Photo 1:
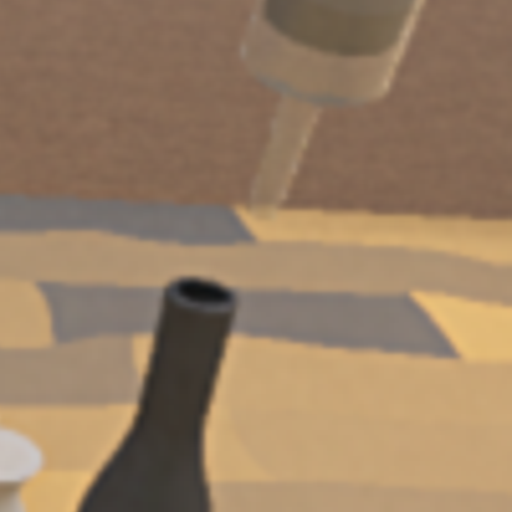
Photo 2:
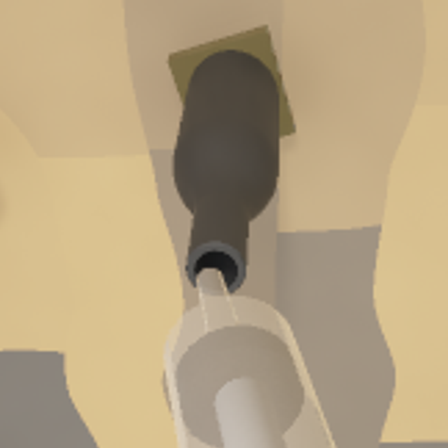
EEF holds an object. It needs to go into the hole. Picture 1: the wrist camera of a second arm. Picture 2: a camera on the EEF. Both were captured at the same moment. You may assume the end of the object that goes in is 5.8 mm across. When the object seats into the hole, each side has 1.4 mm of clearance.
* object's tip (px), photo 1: (261, 212)
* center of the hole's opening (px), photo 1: (202, 292)
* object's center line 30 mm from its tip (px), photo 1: (326, 32)
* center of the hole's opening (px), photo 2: (216, 270)
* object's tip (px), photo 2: (209, 279)
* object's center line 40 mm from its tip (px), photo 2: (245, 410)
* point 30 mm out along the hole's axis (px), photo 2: (207, 357)
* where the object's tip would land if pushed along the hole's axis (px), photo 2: (213, 242)
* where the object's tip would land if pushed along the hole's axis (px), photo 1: (239, 294)
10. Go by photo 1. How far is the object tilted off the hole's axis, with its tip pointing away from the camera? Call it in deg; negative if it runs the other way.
+10
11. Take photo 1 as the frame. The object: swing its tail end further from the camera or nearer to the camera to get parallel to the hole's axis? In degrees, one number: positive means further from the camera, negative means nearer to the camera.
+10
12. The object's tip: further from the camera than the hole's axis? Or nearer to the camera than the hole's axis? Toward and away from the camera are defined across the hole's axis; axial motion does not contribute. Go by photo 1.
further
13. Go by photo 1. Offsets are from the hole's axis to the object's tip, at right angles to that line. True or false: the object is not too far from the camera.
False
